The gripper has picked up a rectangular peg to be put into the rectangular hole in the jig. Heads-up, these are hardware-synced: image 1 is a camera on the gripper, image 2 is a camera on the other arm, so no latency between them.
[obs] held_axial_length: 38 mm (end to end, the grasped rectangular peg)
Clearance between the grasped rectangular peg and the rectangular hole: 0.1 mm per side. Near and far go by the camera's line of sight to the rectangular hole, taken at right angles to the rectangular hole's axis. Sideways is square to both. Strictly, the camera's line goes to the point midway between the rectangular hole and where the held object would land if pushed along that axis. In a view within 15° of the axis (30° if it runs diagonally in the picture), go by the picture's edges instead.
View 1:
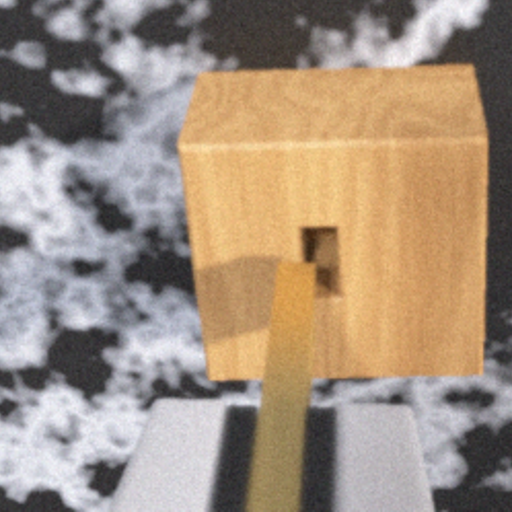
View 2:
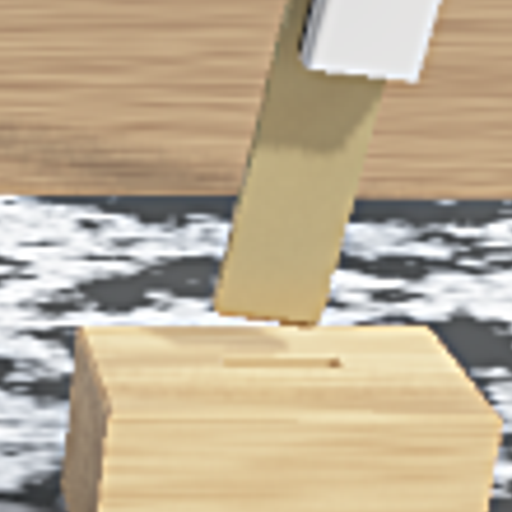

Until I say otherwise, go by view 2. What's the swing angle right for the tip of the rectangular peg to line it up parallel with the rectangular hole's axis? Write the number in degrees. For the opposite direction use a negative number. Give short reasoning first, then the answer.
Tip at (263, 319)
20 mm back along its center line: (322, 93)
If it were straight, that would be at (293, 91)
The difference has a component of 29.2 px right
At about 12.14 px/mm, that's 29.2 / 12.14 = 2.4 mm
Its tail end leans asin(2.4 / 20) = 7° that way, so its tip points left
Answer: 7

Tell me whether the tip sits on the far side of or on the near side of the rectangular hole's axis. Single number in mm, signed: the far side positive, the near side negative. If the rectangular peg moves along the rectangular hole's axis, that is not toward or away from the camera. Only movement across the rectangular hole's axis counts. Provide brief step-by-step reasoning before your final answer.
View 2: tip at (263, 319), rectangular hole at (281, 361)
View 1: tip at (297, 297), rectangular hole at (319, 264)
Let g be the gap along the axis, d the offset away from view 2's camera, and s the offset to the right in view 2
s ≈ -2.0 mm
In view 2 it looks 3.7 mm out along the axis: 0.97 g + 0.24 d = 3.7
In view 1 it looks -2.2 mm across the axis (right is positive): -1.0 d + 0.07 s = -2.2
Solving: g = 3.3 mm, d = 2.1 mm
Answer: 2.1

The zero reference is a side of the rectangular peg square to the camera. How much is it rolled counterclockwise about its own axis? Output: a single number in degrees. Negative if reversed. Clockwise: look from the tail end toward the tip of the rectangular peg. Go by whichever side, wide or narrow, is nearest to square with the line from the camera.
8
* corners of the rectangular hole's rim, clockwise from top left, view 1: (297, 228), (336, 227), (340, 299), (302, 299)
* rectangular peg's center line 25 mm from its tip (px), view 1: (280, 473)
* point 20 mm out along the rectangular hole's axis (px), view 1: (311, 409)
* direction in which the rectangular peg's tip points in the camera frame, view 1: [0.02, -0.31, 0.95]
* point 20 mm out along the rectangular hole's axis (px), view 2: (311, 134)
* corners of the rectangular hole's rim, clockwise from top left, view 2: (223, 355), (333, 355), (341, 367), (229, 367)
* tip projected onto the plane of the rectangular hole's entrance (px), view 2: (259, 355)
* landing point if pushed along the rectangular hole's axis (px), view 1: (298, 276)

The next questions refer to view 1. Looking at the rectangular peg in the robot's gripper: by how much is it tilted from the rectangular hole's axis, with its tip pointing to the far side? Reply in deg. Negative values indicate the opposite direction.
7

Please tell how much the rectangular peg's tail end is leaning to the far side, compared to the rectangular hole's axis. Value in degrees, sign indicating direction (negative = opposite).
-7

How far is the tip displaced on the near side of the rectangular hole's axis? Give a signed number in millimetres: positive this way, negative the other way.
-1.8

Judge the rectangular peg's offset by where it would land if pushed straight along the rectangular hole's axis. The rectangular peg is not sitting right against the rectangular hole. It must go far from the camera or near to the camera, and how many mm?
Near to the camera, by 1.8 mm.
